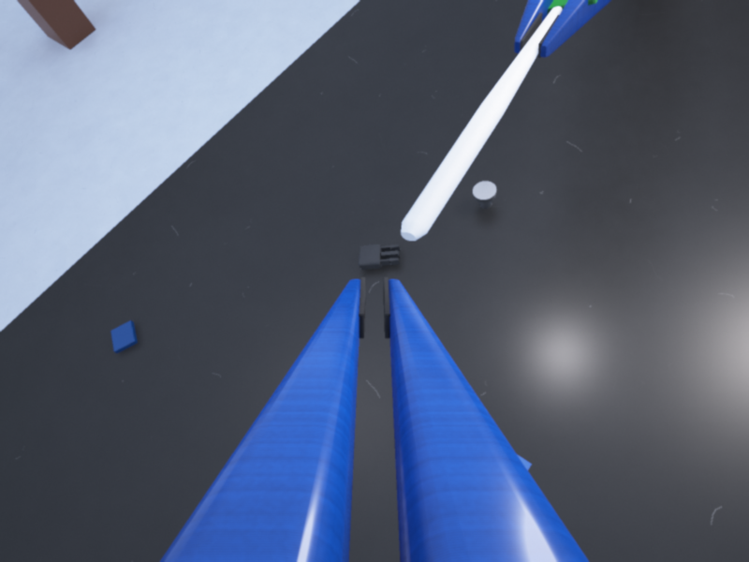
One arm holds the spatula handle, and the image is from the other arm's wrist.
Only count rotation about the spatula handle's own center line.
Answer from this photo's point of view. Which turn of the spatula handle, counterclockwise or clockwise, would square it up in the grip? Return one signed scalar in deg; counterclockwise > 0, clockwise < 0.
-21
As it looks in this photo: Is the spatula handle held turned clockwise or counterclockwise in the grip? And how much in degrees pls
counterclockwise, 21°
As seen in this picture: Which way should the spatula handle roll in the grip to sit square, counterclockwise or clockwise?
clockwise
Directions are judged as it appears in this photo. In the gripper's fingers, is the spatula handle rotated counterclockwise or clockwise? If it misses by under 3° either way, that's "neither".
counterclockwise
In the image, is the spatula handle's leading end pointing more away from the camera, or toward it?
toward
